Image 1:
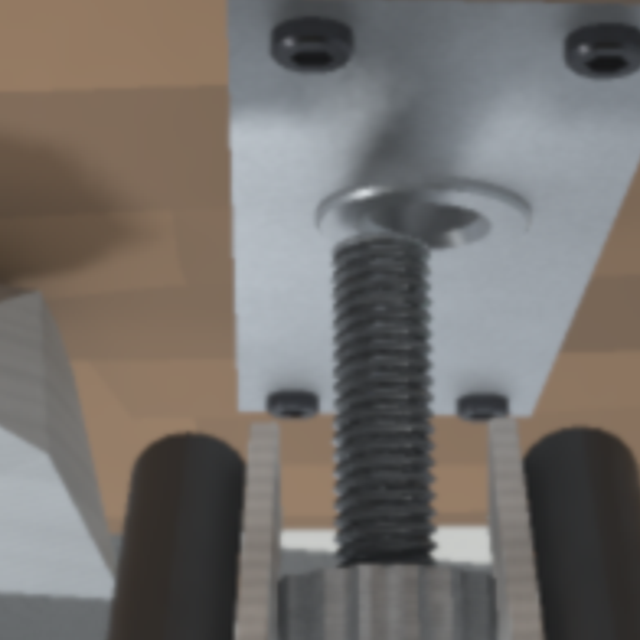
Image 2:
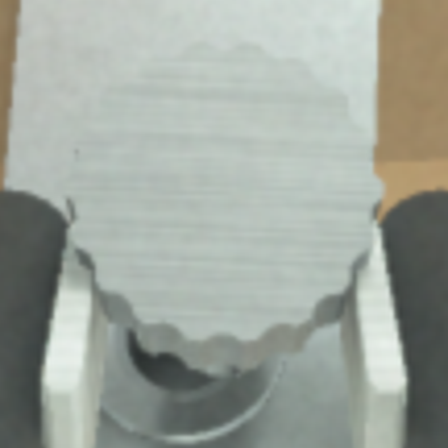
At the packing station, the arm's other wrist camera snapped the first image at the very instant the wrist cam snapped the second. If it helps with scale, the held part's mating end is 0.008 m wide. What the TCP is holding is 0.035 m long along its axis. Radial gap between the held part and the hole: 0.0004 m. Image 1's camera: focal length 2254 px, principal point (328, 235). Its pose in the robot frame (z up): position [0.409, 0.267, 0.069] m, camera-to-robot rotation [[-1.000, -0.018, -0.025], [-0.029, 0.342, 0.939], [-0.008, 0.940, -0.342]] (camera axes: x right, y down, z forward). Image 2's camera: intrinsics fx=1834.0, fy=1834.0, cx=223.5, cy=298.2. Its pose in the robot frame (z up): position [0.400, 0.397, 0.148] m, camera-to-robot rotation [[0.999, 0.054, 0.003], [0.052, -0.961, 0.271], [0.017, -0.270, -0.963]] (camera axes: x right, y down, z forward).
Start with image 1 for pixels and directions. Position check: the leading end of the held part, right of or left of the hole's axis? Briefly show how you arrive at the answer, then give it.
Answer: Leading end at (380, 248), hole at (423, 227)
Gap along the axis ≈ 1.8 mm
Pushed straight in, it lands at (380, 227)
Its miss has a component of 43.0 px left
Scale that way ≈ 12.72 px/mm
Offset = 43.0 / 12.72 = 3.4 mm
Answer: left

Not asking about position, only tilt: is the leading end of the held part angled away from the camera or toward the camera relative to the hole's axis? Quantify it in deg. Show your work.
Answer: Leading end at (380, 248)
30 mm back along its center line: (387, 630)
If it were straight, that would be at (380, 631)
The difference has a component of 0.6 px toward the camera
At about 2.41 px/mm, that's 0.6 / 2.41 = 0.2 mm
Its back end leans asin(0.2 / 30) = 0° that way
Answer: 0 deg

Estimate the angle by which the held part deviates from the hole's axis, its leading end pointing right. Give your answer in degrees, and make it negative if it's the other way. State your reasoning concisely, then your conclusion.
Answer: Leading end at (380, 248)
30 mm back along its center line: (387, 630)
If it were straight, that would be at (380, 631)
The difference has a component of 7.1 px right
At about 13.56 px/mm, that's 7.1 / 13.56 = 0.5 mm
Its back end leans asin(0.5 / 30) = 1° that way, so its leading end points left
Answer: -1
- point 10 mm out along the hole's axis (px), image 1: (424, 349)
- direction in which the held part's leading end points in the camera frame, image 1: [-0.01, -0.94, 0.35]
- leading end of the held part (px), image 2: (223, 329)
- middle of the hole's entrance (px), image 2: (180, 335)
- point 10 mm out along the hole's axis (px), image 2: (180, 301)
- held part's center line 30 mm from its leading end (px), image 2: (223, 212)
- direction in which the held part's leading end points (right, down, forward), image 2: [0.00, 0.26, 0.96]
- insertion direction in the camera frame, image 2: [-0.02, 0.27, 0.96]
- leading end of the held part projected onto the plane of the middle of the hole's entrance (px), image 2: (223, 335)

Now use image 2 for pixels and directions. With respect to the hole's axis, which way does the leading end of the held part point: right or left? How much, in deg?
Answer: right, 1 deg
